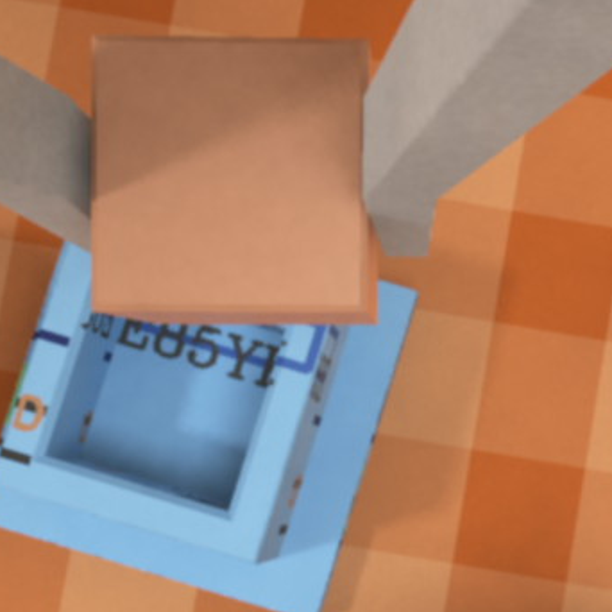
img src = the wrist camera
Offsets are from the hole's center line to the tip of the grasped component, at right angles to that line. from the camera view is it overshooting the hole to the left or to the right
to the right

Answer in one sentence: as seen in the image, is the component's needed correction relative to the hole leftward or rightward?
Its needed correction is leftward.

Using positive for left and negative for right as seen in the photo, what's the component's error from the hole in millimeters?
-20.3 mm

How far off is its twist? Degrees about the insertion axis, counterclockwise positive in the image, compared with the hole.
+16.8

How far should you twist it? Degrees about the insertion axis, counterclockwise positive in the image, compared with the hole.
-16.8

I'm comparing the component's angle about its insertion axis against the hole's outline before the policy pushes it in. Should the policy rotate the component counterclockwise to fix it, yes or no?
No.

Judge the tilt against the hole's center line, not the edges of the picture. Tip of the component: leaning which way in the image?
Left

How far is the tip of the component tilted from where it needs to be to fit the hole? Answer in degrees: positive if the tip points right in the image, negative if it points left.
-2.4°

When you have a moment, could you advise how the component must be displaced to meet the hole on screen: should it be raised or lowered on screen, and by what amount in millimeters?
Lowered, 16.8 mm

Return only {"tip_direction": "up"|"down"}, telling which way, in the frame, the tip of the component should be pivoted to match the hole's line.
{"tip_direction": "down"}

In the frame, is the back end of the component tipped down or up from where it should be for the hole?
down
